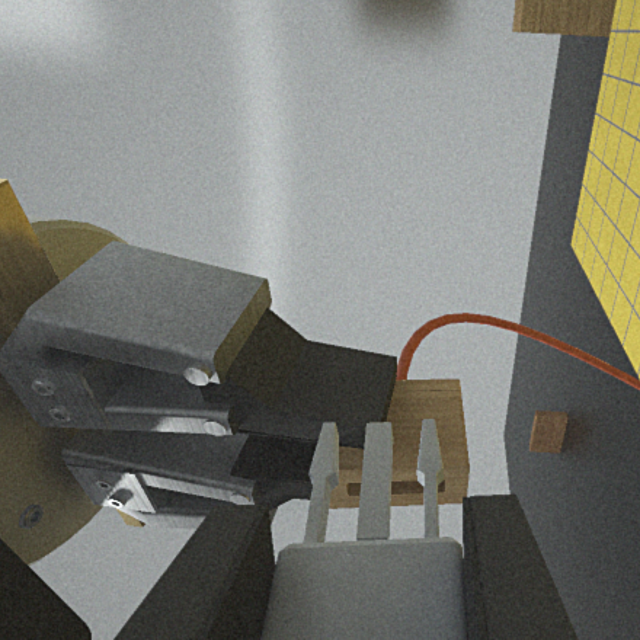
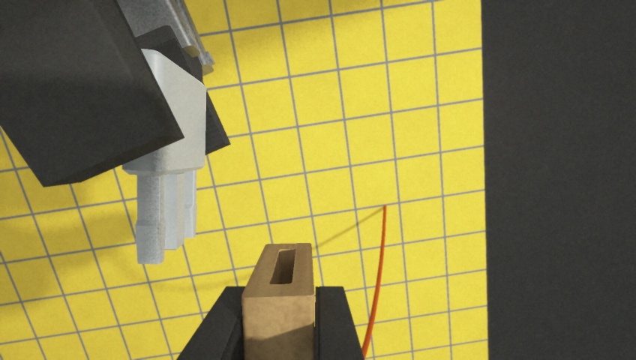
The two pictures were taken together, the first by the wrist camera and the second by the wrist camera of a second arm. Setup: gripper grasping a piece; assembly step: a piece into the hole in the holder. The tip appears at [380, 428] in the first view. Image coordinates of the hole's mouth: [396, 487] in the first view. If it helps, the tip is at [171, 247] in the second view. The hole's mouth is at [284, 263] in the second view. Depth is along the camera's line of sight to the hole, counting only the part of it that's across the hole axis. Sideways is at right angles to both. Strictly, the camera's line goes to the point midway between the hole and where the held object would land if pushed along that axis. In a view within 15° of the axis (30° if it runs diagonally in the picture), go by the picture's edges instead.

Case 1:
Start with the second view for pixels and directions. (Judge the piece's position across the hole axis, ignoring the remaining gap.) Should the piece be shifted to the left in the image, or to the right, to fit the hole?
It should be shifted to the right.
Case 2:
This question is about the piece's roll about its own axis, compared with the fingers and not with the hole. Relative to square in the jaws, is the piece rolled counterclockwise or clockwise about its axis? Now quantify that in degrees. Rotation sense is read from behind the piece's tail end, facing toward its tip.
0°
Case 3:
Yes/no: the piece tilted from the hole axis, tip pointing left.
Yes
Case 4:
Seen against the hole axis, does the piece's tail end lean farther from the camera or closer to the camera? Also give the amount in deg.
Closer, 2°
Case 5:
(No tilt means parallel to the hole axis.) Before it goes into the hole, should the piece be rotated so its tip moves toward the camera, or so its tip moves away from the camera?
It should be rotated so its tip moves toward the camera.
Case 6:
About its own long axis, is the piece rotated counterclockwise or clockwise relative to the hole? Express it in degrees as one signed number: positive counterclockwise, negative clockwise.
1
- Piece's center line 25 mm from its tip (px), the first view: [369, 598]
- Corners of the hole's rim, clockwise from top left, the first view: [345, 483], [446, 479], [445, 492], [347, 496]
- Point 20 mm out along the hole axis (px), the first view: [394, 592]
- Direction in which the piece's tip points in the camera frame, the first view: [-0.04, -0.66, 0.75]
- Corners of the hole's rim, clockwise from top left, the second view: [279, 249], [295, 248], [291, 283], [268, 284]
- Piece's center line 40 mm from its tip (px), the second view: [171, 80]
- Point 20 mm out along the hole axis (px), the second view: [283, 187]
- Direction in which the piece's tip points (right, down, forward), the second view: [-0.07, 0.99, 0.10]
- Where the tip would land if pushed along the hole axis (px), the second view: [172, 269]
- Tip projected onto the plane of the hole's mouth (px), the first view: [381, 402]
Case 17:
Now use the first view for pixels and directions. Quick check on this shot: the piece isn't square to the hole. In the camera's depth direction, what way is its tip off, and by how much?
Toward the camera, 4°
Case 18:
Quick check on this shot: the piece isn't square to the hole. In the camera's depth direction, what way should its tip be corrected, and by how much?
Away from the camera, 4°
